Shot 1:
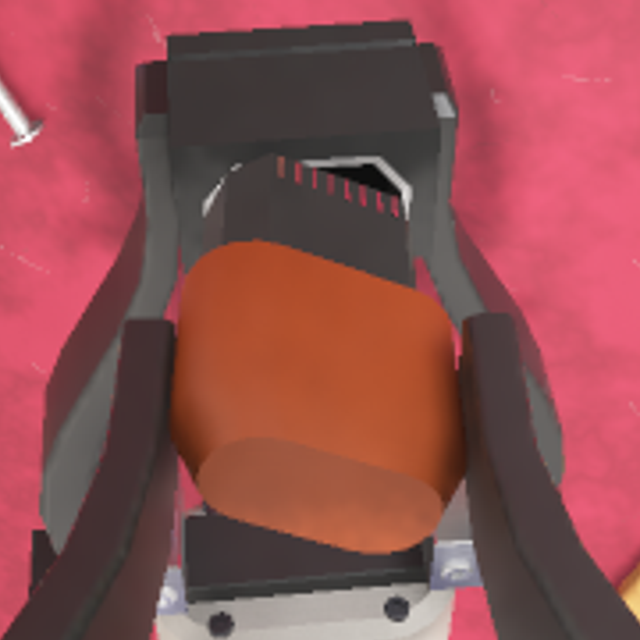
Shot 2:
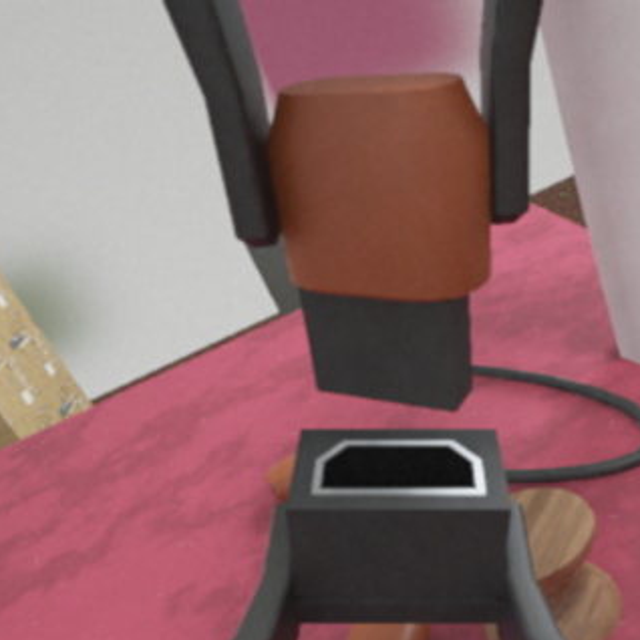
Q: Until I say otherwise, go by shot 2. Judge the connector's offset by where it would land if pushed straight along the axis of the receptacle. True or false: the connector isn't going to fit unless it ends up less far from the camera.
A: True
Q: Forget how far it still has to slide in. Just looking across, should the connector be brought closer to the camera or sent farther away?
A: closer
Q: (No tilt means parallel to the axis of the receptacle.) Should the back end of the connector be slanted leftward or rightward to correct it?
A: It should be slanted rightward.
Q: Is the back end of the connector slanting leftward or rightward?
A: It slants leftward.
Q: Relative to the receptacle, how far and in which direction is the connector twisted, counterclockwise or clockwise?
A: It's twisted 25° clockwise.
